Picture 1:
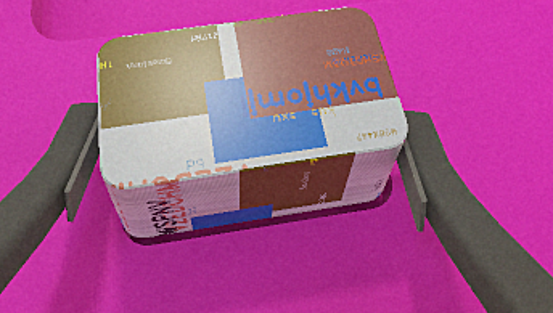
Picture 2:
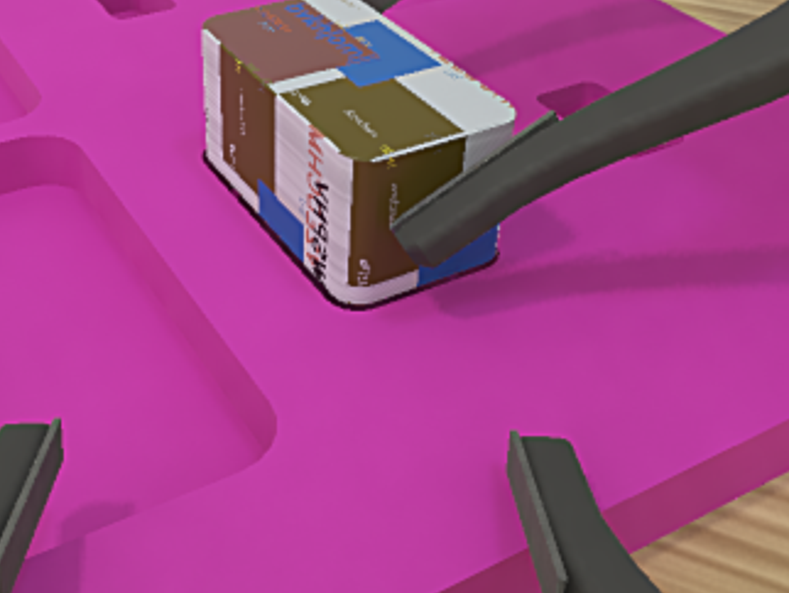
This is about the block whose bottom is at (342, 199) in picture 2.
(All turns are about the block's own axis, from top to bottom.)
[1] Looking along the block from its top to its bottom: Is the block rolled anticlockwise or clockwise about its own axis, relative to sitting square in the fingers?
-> Anticlockwise
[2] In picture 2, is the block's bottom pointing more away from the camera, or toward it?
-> Away
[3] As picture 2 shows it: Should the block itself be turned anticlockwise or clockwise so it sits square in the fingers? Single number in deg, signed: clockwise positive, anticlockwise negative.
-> 10.9
